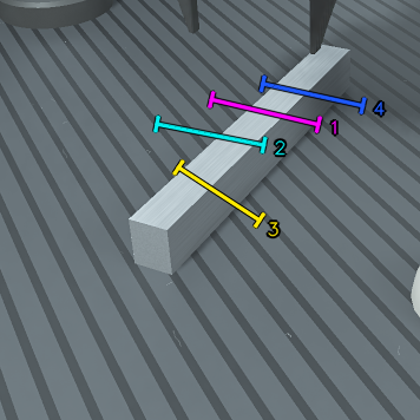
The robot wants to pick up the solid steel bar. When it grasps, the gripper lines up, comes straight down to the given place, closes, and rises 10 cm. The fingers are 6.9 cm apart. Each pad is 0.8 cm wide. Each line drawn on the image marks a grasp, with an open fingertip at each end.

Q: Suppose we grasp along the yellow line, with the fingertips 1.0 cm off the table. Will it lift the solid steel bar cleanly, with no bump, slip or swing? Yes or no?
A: No
